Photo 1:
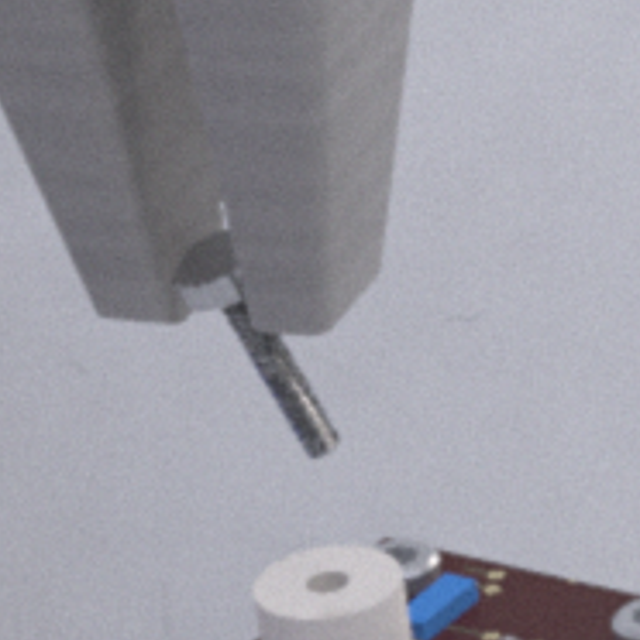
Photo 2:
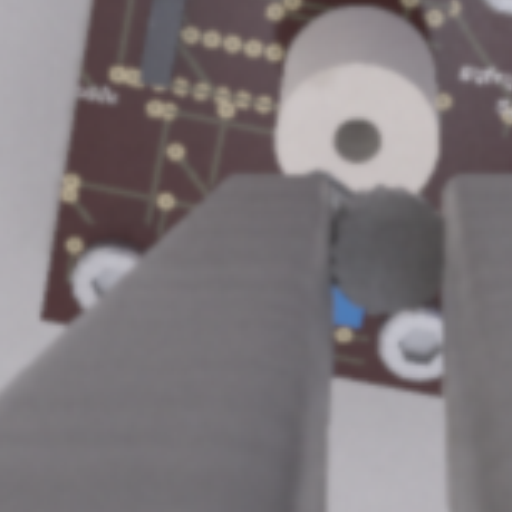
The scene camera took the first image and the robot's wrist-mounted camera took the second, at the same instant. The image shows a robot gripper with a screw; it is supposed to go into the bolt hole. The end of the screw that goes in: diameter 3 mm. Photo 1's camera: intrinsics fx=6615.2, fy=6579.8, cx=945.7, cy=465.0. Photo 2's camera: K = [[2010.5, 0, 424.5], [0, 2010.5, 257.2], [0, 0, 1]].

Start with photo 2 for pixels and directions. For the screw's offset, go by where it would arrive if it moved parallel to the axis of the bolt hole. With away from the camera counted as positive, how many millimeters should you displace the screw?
2 mm
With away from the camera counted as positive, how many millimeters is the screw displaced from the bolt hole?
-2 mm
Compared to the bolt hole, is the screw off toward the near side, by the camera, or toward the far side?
Toward the near side, 2 mm.
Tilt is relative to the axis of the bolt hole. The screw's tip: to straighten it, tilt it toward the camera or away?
Toward, by 13°.
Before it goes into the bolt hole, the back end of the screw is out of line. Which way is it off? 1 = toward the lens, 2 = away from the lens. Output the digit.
1
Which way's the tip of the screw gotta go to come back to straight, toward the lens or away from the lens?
Toward
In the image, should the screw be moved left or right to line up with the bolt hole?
Right
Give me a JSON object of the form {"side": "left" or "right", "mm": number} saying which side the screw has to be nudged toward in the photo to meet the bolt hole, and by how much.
{"side": "right", "mm": 3}
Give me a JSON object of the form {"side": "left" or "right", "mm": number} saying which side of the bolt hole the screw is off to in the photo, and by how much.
{"side": "left", "mm": 3}
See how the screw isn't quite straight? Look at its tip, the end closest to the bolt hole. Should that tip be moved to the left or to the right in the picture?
Right
